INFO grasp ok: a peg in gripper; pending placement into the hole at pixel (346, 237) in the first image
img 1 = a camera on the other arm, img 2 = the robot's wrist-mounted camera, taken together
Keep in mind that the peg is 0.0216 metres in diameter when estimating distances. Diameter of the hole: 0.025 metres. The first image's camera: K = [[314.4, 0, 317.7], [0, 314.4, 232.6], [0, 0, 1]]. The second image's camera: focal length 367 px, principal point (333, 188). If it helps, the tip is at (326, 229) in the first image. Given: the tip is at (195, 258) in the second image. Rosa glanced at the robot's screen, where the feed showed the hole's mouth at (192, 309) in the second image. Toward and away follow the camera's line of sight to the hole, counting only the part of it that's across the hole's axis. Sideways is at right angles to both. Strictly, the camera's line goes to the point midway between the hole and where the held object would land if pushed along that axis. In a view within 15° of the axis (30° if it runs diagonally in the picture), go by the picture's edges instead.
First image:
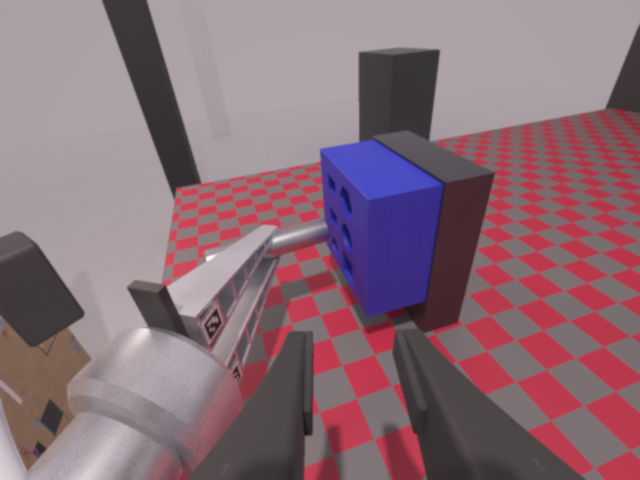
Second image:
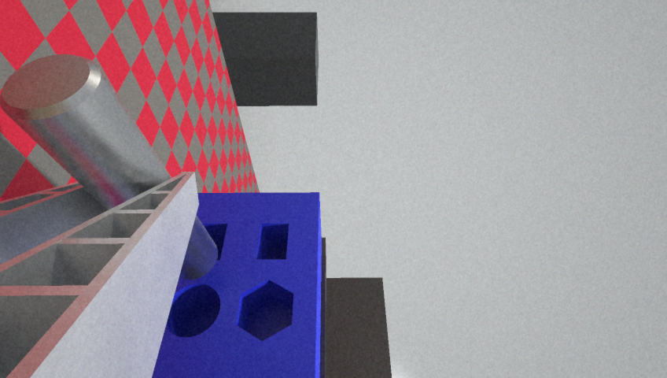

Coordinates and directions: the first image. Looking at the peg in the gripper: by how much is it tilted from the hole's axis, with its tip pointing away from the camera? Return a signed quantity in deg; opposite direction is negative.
5

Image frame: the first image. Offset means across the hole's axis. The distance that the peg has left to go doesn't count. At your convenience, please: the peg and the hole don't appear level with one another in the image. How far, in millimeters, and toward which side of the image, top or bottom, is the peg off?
Toward the top, 11.3 mm

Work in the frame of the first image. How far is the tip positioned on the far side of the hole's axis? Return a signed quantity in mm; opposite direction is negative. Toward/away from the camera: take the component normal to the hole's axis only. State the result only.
15.6

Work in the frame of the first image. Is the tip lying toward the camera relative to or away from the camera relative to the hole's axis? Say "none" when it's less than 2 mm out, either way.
away

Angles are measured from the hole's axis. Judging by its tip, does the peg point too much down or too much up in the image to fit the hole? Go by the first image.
up

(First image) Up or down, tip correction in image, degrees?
Down 4°
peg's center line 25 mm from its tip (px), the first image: (299, 236)
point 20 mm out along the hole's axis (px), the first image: (324, 242)
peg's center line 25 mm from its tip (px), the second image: (175, 234)
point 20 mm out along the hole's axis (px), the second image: (178, 291)
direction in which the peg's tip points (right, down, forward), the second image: [0.01, 0.55, 0.84]
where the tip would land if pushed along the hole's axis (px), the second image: (202, 270)
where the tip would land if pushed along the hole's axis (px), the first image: (339, 226)

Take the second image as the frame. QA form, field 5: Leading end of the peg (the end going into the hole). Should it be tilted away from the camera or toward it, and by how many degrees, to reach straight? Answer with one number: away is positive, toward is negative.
-4°

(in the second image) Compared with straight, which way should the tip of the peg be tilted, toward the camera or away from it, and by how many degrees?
Toward the camera, 4°
